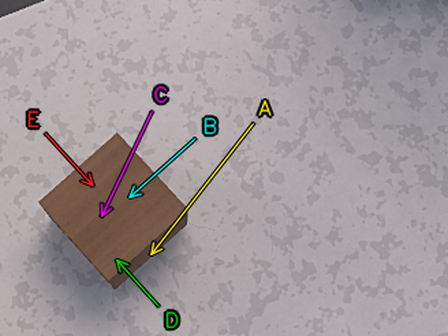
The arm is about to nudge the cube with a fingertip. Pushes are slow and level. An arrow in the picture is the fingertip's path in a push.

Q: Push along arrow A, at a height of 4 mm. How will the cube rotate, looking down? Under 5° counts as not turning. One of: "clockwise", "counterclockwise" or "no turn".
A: clockwise
